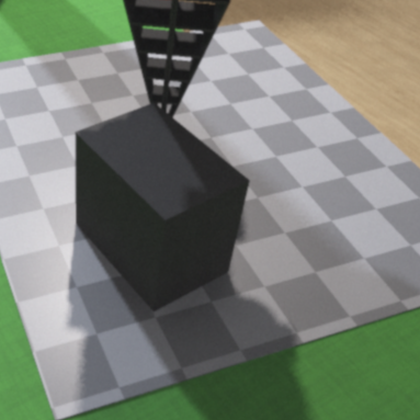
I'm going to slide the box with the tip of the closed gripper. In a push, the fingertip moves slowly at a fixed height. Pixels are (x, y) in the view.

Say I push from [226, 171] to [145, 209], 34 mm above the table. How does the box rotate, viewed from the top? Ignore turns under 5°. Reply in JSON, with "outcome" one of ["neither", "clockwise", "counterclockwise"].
{"outcome": "neither"}
